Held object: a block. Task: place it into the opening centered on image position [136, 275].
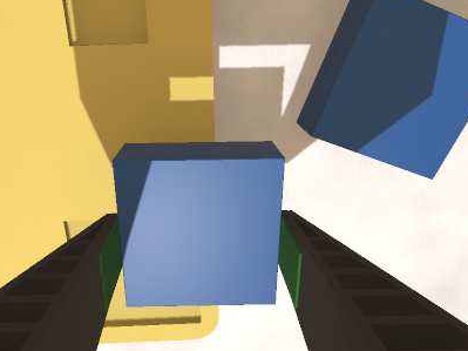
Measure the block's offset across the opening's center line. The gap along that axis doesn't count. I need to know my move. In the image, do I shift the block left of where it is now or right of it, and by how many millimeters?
Left of it, 22.4 mm
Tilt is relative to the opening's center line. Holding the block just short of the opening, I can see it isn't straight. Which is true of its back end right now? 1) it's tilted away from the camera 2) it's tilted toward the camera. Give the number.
2
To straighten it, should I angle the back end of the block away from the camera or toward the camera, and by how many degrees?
Away from the camera, 2 degrees
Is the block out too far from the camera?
No
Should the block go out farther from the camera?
Yes
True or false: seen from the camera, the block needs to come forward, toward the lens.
False
